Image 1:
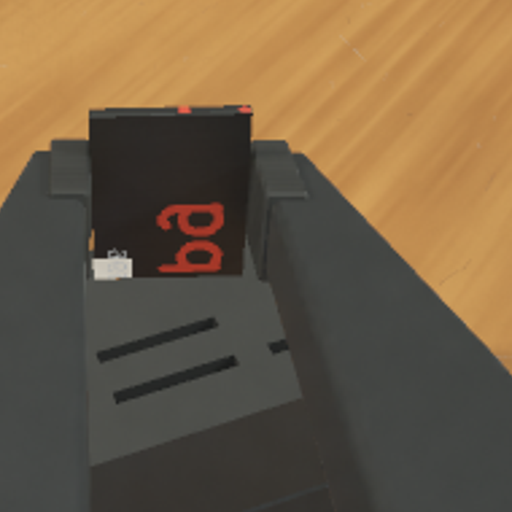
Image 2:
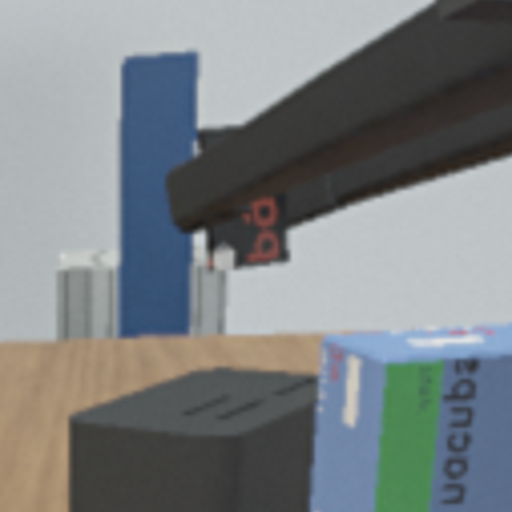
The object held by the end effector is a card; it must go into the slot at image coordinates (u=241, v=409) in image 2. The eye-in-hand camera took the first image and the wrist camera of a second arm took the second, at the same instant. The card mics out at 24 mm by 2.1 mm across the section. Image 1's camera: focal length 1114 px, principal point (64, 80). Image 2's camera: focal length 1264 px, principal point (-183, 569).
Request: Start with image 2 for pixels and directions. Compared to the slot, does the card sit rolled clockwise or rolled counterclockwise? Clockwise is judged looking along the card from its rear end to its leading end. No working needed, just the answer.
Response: clockwise
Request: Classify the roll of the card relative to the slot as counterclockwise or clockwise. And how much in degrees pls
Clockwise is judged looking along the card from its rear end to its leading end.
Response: 19° clockwise
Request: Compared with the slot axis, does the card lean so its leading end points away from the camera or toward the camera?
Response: toward
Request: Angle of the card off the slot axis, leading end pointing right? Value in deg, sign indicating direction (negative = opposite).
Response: 7
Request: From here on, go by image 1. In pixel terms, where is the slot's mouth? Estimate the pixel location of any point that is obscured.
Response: (176, 378)
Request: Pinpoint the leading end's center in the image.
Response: (167, 273)
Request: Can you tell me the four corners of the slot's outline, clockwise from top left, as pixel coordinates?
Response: (112, 392), (234, 354), (239, 365), (116, 404)
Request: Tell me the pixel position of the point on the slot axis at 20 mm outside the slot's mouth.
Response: (178, 313)
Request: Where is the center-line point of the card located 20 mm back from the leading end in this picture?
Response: (169, 175)
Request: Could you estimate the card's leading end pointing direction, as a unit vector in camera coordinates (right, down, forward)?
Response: [0.04, 0.85, 0.53]
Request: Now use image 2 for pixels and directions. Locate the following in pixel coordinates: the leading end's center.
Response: (249, 267)
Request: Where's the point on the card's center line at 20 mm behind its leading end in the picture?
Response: (243, 179)
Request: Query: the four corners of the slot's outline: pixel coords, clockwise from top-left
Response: (213, 418), (258, 400), (268, 400), (223, 419)
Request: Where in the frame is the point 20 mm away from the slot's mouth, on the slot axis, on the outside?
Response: (245, 327)
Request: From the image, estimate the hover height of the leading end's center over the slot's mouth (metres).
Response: 0.034
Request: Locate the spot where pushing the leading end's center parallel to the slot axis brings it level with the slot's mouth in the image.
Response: (243, 412)
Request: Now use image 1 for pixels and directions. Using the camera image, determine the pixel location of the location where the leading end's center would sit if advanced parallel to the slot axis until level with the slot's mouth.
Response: (164, 391)
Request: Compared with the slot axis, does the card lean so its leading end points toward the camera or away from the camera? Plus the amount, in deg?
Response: 10° toward
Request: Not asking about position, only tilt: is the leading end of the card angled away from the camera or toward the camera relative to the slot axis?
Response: toward
